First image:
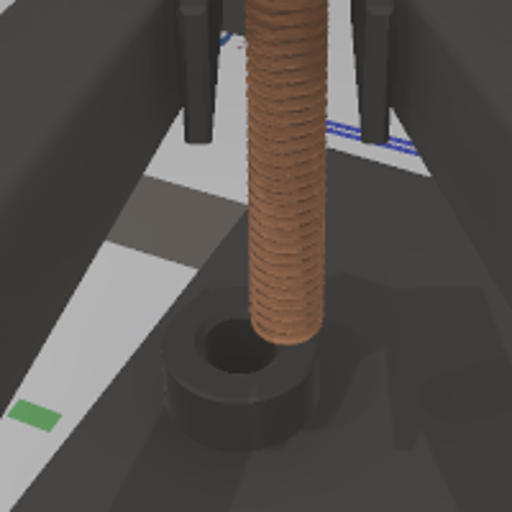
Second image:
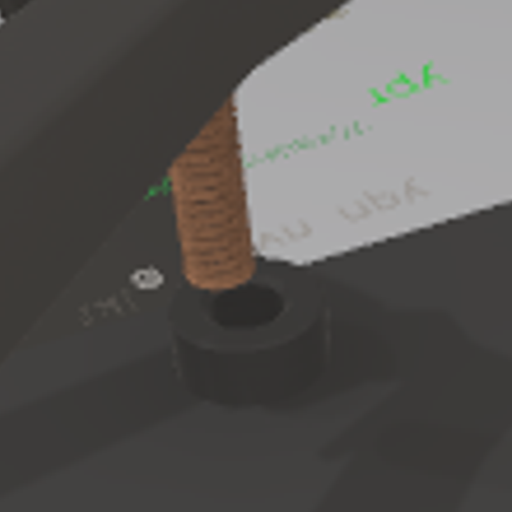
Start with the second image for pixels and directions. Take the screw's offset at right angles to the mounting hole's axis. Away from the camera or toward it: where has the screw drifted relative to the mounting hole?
Toward it
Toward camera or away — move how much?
9.5 mm away from the camera.
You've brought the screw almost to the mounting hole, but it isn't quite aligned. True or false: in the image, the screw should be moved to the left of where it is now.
False
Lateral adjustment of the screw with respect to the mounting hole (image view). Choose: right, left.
Right
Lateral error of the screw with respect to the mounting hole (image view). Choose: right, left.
Left
